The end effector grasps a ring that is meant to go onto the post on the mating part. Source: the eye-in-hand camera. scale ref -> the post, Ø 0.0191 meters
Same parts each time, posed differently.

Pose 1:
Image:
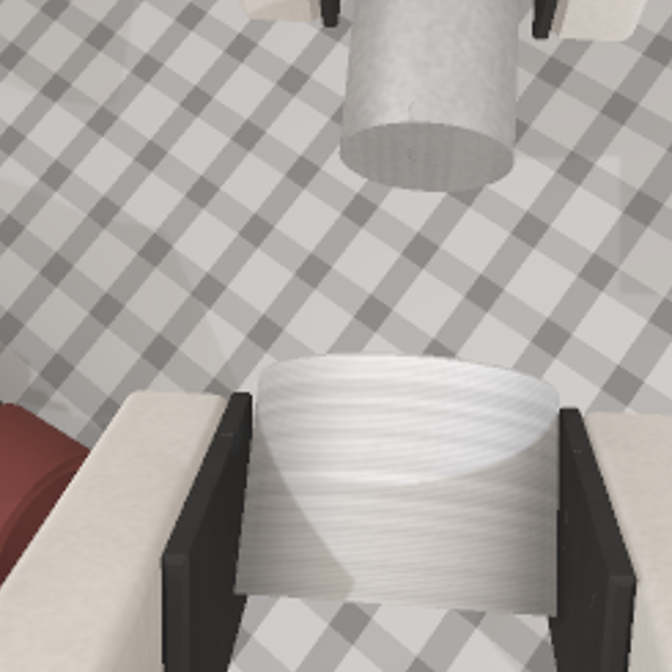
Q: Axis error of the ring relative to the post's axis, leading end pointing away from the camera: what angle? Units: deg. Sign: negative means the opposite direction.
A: 0.0
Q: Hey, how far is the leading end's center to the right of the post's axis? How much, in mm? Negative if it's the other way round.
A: -0.3
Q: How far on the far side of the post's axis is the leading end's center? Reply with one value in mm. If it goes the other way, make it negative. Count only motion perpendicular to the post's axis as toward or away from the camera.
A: 0.0
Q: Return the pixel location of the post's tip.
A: (426, 159)

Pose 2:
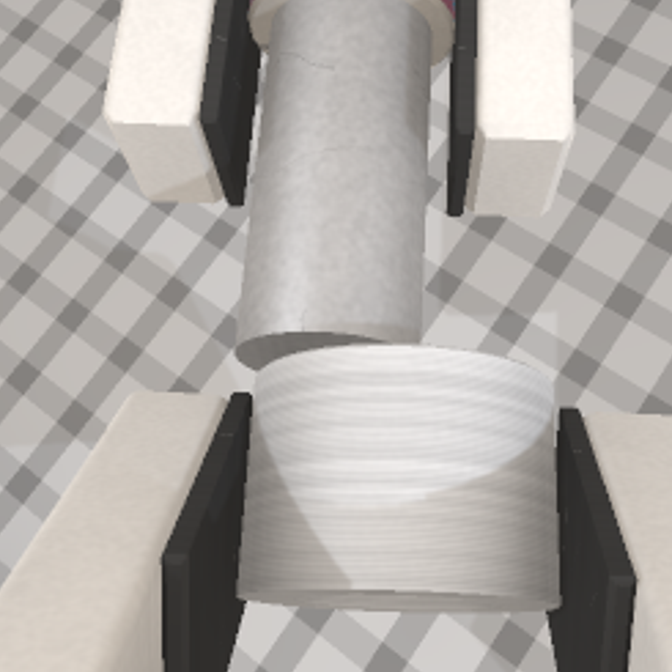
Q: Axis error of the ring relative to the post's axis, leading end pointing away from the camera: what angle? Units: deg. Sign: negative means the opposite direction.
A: -0.7
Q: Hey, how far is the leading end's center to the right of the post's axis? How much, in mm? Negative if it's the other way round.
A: +7.9
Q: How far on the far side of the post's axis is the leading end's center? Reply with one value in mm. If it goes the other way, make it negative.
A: -0.7
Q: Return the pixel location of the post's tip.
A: (327, 360)

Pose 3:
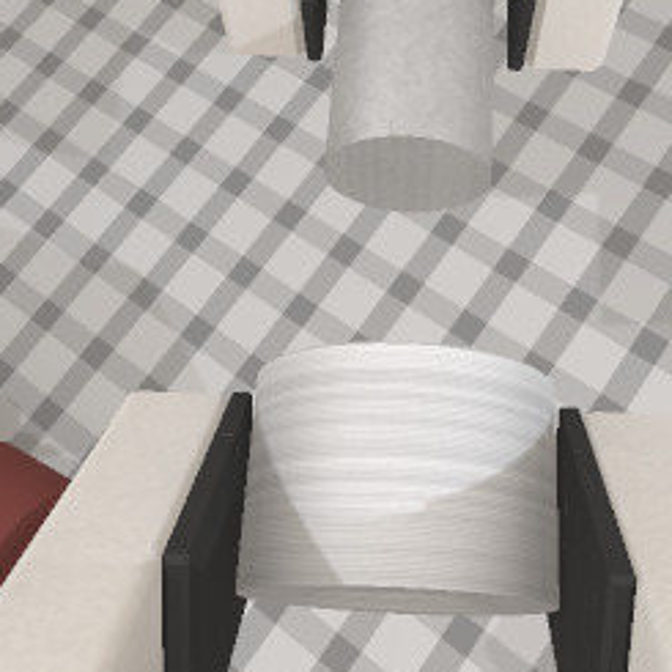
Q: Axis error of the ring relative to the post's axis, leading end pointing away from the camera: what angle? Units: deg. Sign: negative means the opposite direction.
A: -0.7
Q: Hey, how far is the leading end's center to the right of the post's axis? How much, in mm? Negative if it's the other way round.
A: +1.0
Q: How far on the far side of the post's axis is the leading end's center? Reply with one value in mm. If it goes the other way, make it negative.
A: -2.6
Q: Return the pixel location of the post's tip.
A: (407, 176)

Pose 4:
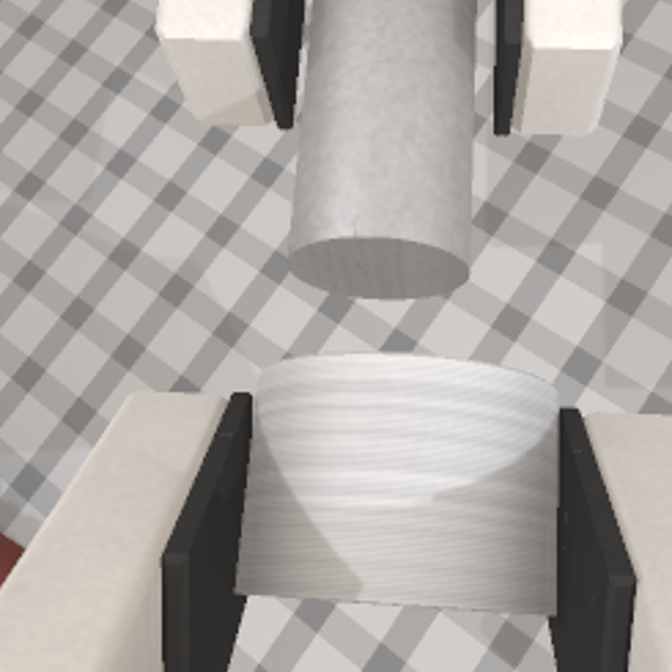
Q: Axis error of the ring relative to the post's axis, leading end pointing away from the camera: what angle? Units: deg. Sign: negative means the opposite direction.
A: -2.6
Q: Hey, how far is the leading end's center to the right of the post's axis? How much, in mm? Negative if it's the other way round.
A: +3.7
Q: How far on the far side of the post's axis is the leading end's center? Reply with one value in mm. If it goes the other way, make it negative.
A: +1.1
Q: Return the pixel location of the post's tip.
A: (378, 270)

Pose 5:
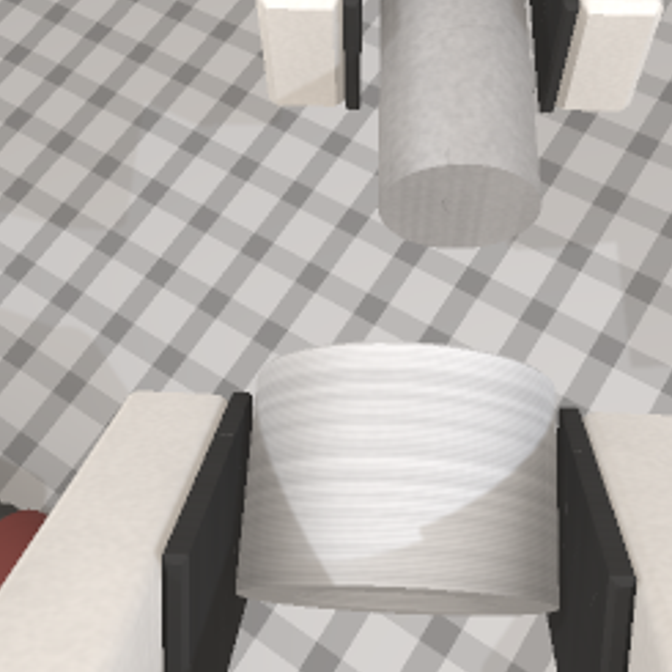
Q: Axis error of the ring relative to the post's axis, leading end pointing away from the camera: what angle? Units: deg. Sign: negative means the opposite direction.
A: -6.5
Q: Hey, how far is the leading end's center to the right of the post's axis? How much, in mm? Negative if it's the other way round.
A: -6.2
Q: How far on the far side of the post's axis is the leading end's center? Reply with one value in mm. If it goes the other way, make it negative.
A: -4.9
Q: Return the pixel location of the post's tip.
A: (459, 209)
